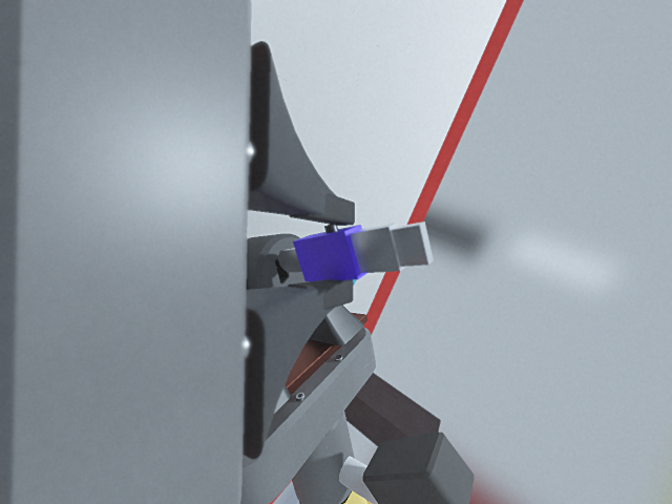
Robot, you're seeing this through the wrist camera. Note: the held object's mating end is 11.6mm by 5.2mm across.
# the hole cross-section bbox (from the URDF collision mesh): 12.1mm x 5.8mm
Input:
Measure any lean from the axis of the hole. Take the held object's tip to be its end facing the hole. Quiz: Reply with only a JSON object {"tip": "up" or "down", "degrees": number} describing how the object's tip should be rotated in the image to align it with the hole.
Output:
{"tip": "up", "degrees": 3.2}
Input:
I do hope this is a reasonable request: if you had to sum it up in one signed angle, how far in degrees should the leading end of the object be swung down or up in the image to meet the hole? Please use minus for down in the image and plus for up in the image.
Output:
+3.2°
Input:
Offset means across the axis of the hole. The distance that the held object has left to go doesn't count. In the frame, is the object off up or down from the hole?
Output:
up
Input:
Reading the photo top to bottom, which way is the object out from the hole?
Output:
Toward the top
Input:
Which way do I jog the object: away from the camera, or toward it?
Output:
away
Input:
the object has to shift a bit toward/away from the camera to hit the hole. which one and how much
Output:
away, 1.6 mm
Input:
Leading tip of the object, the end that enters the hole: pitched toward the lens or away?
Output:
Away
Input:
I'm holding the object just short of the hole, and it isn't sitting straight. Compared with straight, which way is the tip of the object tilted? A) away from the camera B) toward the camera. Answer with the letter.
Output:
A
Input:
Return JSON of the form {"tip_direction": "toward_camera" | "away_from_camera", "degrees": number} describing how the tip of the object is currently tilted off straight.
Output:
{"tip_direction": "away_from_camera", "degrees": 4.8}
